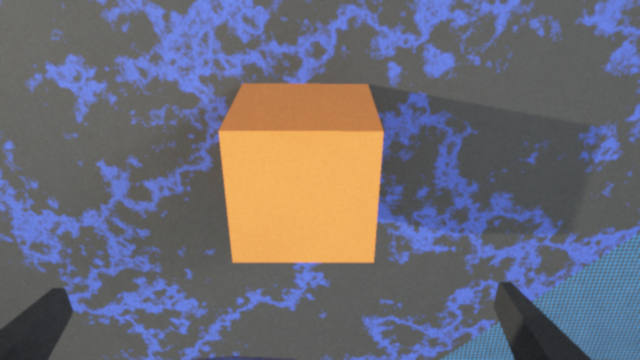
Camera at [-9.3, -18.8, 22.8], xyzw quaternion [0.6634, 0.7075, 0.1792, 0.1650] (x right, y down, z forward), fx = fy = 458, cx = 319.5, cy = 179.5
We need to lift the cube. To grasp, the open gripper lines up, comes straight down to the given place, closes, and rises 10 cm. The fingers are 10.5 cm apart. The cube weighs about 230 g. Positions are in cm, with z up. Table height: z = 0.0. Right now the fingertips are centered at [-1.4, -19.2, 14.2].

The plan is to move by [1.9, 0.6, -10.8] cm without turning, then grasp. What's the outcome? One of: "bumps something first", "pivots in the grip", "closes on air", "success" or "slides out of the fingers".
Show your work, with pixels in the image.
Open fingertips: [199, 171] and [421, 167]
Their height above the table: 3.4 cm
Way in: clear.
The fingers overlap it by 2.9 cm from their tips.
Width at the pads: 6.3 cm
Once gripped, the pads press on it head-on.
Weight: about 230 g
Center of mass: [304, 167], 0.2 cm horizontally from the middle of where it's gripped
The pads can hold that.
Answer: success

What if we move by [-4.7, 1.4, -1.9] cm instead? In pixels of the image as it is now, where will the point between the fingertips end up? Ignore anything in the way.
[353, 91]

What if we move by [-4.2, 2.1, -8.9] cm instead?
[358, 48]
